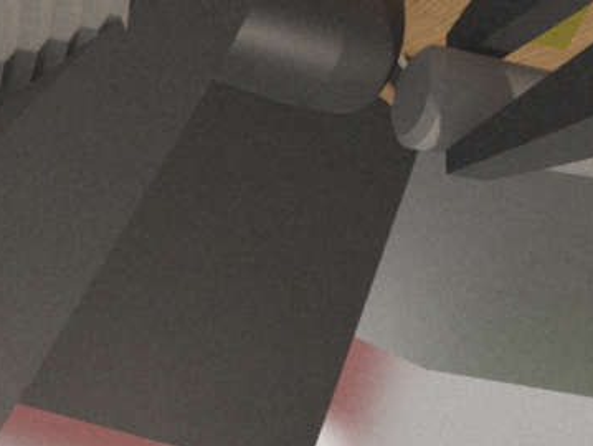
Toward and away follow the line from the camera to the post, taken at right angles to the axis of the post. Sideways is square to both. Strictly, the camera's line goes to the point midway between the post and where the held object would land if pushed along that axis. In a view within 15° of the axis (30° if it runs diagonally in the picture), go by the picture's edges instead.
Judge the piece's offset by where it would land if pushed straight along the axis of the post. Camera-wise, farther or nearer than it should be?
Farther
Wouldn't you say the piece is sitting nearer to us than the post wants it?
No
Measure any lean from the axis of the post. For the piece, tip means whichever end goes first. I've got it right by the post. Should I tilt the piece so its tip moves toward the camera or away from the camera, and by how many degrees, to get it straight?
Tip toward the camera, 21°
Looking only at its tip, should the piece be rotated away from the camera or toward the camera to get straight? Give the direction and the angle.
Toward the camera, 21°
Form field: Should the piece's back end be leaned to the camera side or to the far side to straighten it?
The back end should be leaned 21° to the far side.
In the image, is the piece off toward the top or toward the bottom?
Top
